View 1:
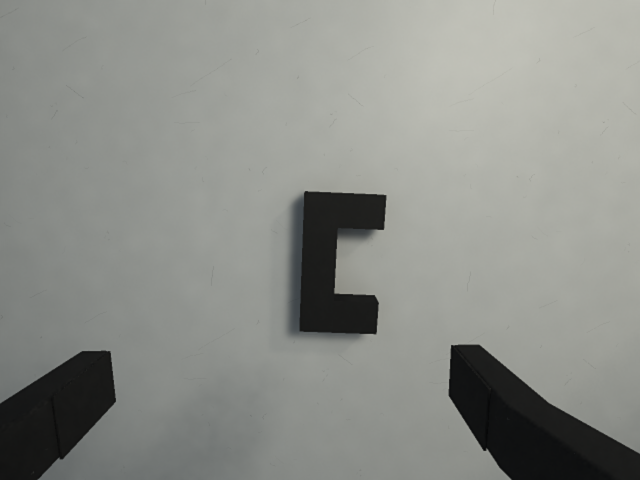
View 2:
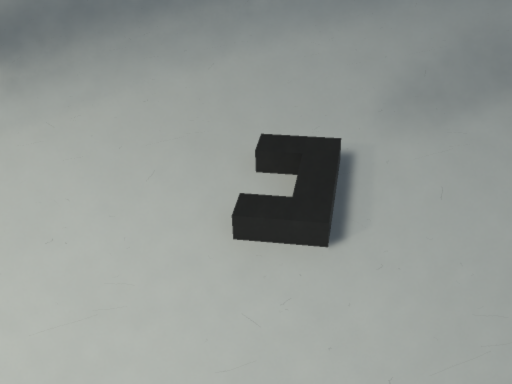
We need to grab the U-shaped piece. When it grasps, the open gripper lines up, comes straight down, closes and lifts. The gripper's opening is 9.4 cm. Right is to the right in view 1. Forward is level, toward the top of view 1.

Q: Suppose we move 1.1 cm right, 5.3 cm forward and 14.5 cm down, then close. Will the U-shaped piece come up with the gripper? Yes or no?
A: No

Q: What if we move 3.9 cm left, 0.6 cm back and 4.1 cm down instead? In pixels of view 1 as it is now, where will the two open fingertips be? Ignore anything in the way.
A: [75, 335] and [312, 331]

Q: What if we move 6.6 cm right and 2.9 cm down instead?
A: [342, 331] and [598, 327]

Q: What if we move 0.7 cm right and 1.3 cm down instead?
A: [160, 353] and [456, 348]

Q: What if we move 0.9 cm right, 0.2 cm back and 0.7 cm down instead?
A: [156, 371] and [469, 366]

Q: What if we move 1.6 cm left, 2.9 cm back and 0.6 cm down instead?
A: [81, 453] and [386, 447]

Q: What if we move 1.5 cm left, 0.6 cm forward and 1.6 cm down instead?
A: [91, 333] and [384, 328]
